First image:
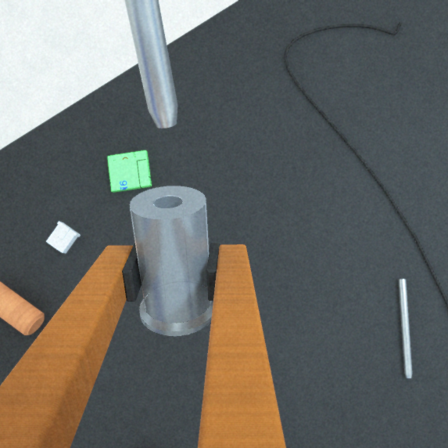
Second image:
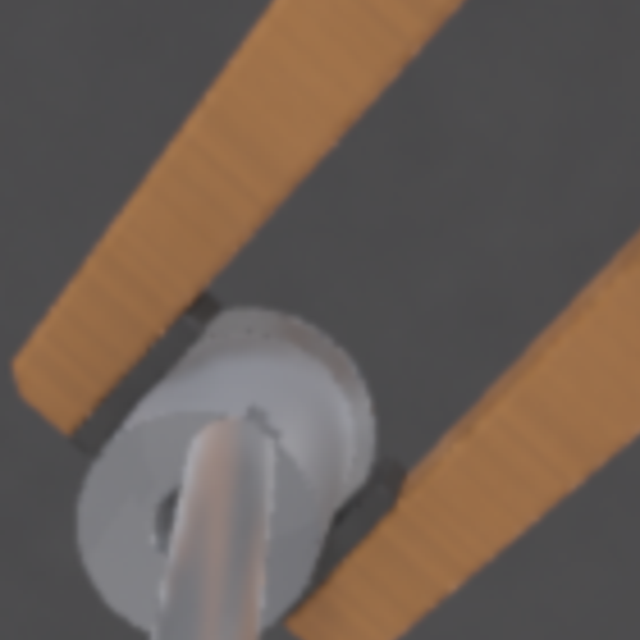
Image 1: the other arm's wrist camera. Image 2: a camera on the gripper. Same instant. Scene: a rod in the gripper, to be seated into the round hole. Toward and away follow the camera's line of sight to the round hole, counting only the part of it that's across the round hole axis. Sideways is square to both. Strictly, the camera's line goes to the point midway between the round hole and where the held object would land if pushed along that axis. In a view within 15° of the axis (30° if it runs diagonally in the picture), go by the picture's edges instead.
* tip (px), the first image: [166, 124]
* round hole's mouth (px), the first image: [168, 201]
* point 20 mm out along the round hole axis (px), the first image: [159, 117]
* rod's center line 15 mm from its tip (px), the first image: [149, 39]
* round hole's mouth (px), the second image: [198, 529]
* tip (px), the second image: [234, 445]
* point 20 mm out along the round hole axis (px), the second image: [155, 607]
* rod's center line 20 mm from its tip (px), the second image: [219, 542]
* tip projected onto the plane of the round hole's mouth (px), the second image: [274, 374]
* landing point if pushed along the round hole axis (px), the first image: [176, 227]
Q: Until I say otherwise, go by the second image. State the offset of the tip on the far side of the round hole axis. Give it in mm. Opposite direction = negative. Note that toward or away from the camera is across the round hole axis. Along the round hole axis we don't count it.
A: -13
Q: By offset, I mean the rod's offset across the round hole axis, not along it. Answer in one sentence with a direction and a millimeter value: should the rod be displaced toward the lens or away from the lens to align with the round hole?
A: It should be displaced 13 mm away from the lens.
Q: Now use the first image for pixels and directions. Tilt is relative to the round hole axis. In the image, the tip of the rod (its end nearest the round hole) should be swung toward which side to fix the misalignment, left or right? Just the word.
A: left
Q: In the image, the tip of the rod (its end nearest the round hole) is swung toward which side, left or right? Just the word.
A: right
